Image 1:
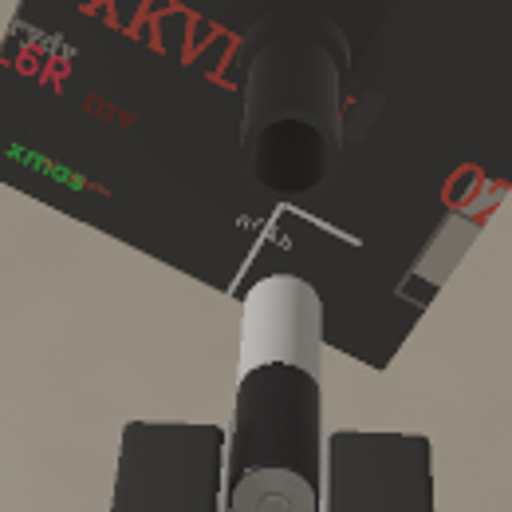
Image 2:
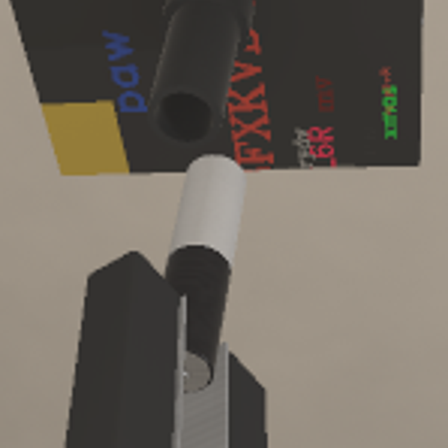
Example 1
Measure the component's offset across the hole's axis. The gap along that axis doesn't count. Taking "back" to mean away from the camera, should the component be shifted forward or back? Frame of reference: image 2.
back
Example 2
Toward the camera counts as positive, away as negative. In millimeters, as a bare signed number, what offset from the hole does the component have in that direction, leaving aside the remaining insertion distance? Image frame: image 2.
7.8
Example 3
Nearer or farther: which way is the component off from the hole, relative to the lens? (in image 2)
Nearer
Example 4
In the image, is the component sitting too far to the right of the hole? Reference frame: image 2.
Yes
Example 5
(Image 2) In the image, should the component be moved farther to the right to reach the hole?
No
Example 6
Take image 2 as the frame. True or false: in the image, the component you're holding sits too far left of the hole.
False
